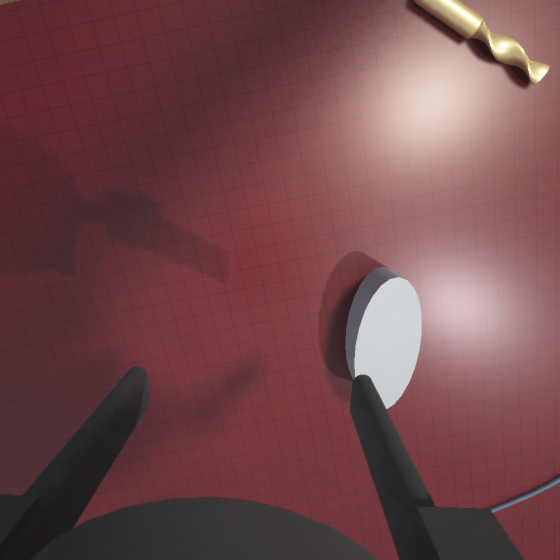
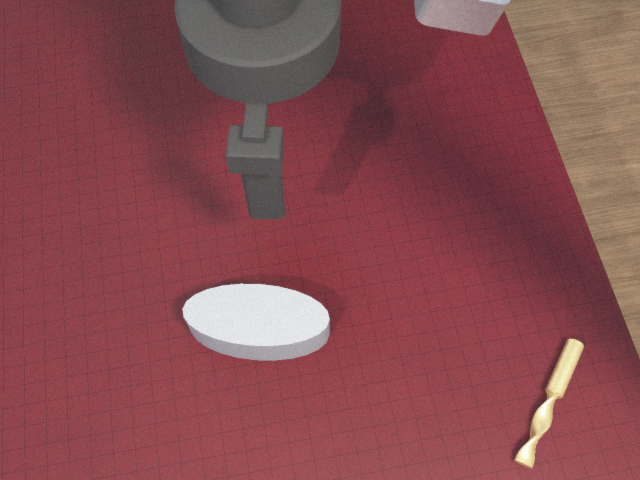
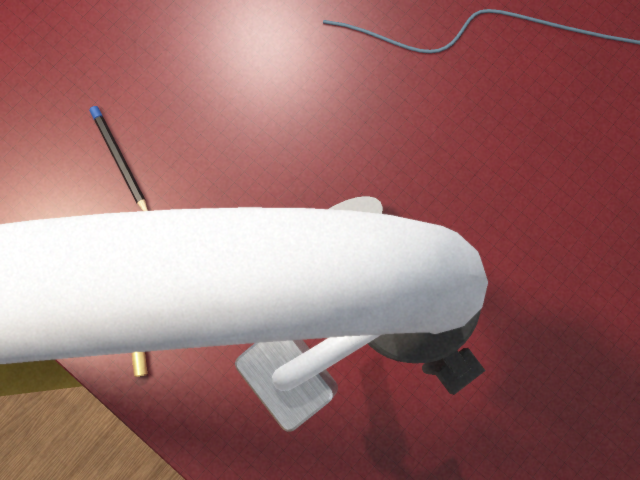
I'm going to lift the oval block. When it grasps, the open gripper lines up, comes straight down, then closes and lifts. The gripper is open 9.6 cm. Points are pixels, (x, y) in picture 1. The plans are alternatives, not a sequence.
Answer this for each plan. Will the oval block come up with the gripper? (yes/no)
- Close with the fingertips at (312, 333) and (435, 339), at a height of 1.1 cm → yes
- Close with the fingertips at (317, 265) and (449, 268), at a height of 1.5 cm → no
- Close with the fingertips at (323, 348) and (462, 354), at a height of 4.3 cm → no
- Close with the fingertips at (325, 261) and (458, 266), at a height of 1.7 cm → no
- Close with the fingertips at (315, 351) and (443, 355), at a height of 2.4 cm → yes
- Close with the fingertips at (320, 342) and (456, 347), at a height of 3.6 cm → no
